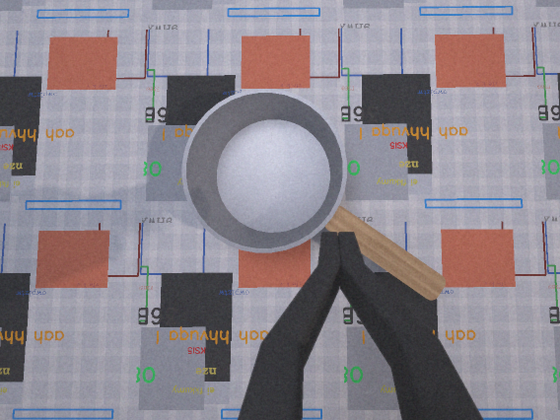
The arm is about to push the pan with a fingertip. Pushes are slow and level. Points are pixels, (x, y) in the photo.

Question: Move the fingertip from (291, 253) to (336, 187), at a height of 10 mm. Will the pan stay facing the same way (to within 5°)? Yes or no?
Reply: No
